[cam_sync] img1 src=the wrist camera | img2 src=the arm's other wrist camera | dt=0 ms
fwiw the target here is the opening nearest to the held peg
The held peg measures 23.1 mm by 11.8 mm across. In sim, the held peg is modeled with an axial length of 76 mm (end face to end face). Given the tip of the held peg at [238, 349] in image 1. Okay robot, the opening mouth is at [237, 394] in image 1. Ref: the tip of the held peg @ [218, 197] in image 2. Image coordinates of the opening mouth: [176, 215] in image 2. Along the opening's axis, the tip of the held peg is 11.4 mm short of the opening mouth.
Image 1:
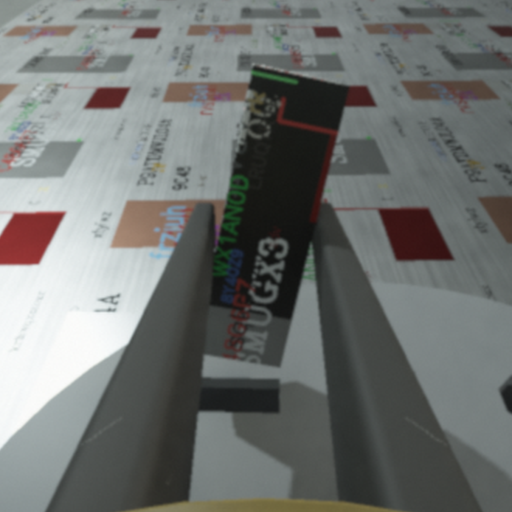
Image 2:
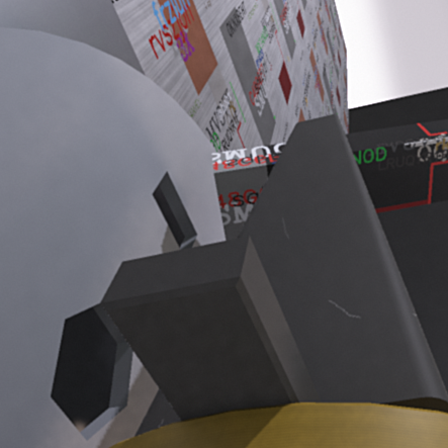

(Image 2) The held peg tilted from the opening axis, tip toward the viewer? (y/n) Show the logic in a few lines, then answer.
If it were straight, the held peg would be seen about 68° from end-on
It's seen about 88° from end-on
Its rear end leans 88 - 68 = 20° away from the viewer, so its tip points toward the viewer
Final answer: Yes
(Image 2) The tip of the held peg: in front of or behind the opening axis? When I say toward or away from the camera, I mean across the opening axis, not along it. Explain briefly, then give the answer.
Image 2: tip at [218, 197], opening at [176, 215]
Image 1: tip at [238, 349], opening at [237, 394]
Let g be the gap along the axis, d the offset away from image 2's camera, and s the offset downward in image 2
s ≈ -3.0 mm
In image 2 it looks 12.5 mm out along the axis: 0.89 g + 0.45 d + 0.01 s = 12.5
In image 1 it looks 0.7 mm across the axis (right is positive): 0.59 d + 0.81 s = 0.7
Solving: g = 11.4 mm, d = 5.3 mm
Final answer: Behind
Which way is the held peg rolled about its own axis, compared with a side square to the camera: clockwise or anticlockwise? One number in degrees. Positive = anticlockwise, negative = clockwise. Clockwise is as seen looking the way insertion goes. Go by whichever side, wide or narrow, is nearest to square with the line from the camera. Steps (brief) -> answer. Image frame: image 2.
Across its tip, its midline runs from [212, 162] to [224, 228]
Square to the camera, that would run from [212, 158] to [225, 236]
So it's rolled about 32° anticlockwise
Final answer: 32
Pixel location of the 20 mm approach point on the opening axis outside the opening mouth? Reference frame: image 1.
[235, 342]
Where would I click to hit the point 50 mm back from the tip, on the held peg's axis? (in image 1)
[276, 176]
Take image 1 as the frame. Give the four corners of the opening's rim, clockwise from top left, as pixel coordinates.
[198, 377], [279, 378], [279, 413], [193, 411]
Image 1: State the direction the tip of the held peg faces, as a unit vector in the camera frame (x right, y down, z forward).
[-0.21, 0.94, 0.27]
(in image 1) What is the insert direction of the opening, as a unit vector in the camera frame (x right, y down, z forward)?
[0.00, 0.85, 0.53]
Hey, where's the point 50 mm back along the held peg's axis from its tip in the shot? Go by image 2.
[380, 170]
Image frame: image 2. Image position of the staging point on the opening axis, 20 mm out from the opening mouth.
[242, 203]
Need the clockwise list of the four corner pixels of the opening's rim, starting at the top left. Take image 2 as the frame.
[167, 170], [197, 234], [186, 260], [152, 194]
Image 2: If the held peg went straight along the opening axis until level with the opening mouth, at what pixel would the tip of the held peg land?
[182, 204]
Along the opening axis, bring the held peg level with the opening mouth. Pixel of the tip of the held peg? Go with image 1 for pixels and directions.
[239, 378]
